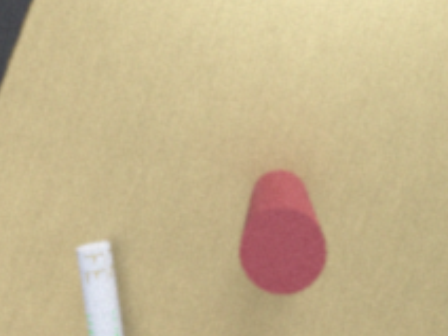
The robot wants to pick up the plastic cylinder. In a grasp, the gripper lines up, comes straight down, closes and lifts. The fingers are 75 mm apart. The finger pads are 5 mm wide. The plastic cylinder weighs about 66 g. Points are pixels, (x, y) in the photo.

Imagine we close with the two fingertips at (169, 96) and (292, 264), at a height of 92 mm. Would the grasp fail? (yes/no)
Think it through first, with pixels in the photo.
Way in: a finger hits the plastic cylinder at (299, 277).
Answer: yes
